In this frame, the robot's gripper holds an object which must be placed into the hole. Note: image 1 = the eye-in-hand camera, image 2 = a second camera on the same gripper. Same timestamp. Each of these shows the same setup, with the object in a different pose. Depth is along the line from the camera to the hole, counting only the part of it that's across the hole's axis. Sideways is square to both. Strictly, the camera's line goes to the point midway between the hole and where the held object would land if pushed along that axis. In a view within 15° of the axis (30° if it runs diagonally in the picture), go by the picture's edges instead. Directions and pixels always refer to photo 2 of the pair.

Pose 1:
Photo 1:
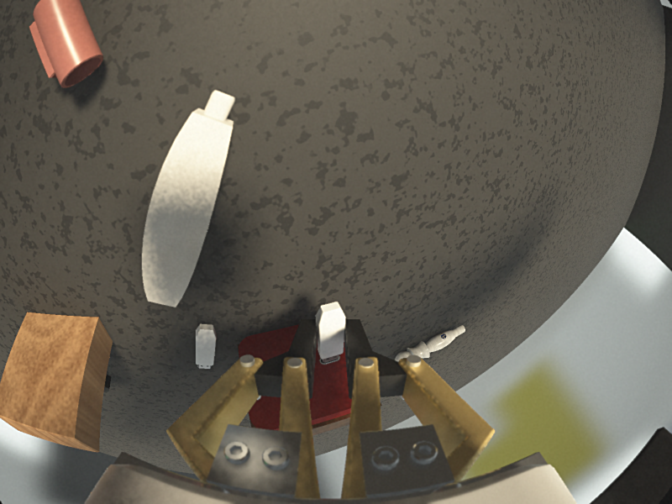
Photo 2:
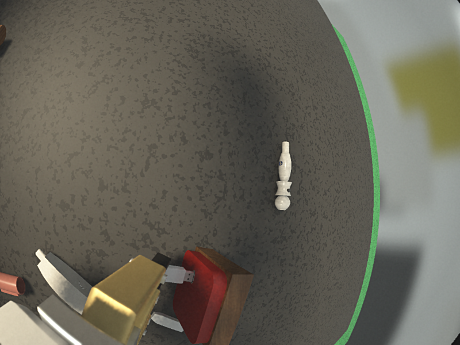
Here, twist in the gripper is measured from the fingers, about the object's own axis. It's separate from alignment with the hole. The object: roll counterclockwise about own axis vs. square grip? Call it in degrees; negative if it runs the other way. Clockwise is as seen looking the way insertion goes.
18.9

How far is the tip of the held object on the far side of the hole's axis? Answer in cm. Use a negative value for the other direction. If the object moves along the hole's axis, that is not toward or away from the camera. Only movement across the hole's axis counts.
-0.03

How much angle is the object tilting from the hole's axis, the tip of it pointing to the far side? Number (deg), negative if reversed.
0.0

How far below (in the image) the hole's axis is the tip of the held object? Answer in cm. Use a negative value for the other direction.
-0.02

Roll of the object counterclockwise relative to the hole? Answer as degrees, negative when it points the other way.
0.0

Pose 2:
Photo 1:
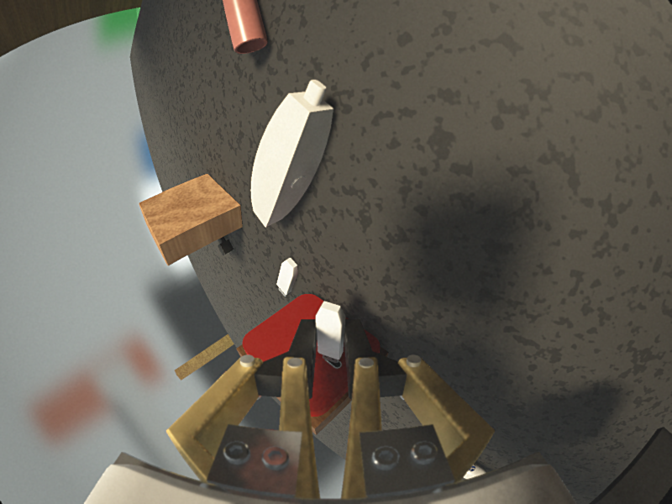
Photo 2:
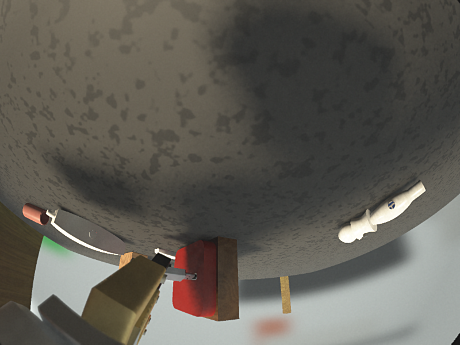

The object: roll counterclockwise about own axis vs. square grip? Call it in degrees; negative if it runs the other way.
-22.3

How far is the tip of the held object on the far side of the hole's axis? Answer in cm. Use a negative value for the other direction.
0.15

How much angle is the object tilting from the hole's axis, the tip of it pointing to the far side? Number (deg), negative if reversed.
-0.1

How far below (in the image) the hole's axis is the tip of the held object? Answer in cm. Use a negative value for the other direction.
0.01

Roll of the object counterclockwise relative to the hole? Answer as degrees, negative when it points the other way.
20.6
